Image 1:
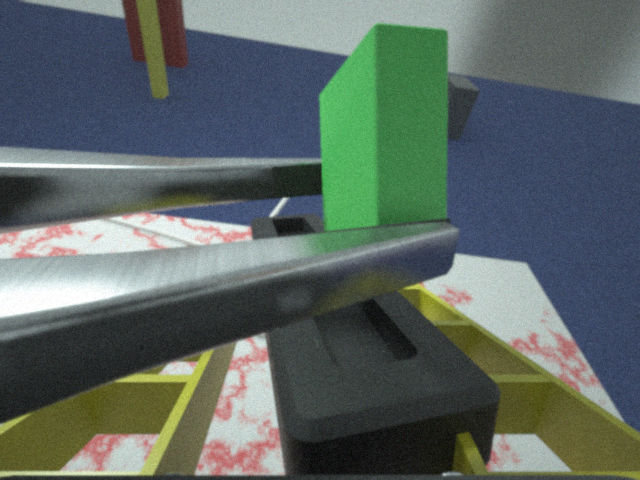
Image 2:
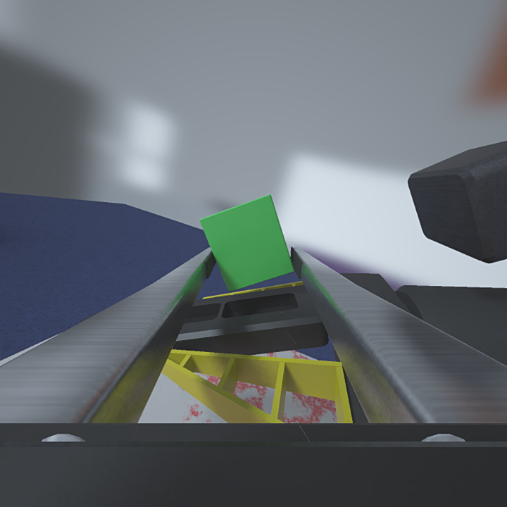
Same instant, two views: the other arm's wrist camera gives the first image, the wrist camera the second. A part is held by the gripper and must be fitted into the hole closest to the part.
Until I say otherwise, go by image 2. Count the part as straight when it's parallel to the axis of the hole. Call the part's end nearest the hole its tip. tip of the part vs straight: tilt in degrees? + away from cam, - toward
-2°
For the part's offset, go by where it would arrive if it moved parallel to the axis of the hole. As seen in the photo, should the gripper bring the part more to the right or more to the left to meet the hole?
It should bring it more to the left.
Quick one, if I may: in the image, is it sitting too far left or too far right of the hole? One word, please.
right
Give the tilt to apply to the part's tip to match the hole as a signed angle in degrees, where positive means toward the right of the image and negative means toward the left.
-10°
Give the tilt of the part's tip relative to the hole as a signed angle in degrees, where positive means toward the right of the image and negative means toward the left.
+10°
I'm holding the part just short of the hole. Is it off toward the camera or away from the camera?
It's off away from the camera.
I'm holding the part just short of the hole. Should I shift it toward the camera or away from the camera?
I should shift it toward the camera.
